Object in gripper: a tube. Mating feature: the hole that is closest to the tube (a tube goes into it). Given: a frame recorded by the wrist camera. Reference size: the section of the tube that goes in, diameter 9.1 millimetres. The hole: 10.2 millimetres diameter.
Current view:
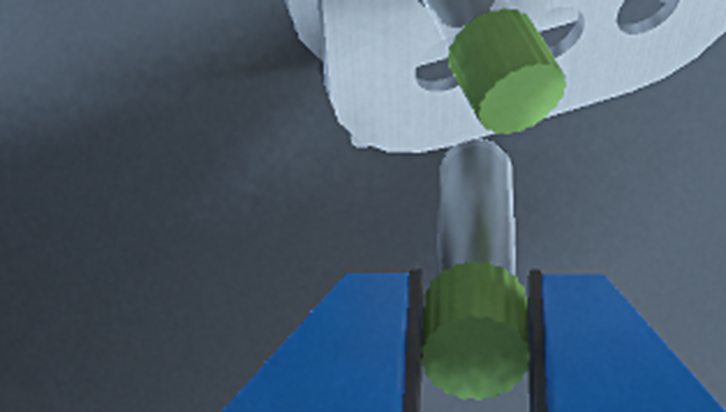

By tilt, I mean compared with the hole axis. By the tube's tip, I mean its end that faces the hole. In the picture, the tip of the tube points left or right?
right
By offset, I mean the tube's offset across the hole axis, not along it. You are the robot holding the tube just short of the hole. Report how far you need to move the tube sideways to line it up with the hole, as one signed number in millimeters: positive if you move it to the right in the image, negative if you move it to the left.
+3.4 mm
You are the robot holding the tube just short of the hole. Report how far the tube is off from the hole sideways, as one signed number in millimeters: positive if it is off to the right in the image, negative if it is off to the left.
-3.4 mm
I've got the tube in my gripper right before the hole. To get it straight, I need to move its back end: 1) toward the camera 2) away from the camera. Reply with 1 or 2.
2
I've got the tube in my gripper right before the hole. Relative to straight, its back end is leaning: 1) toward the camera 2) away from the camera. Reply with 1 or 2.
1
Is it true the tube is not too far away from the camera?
Yes
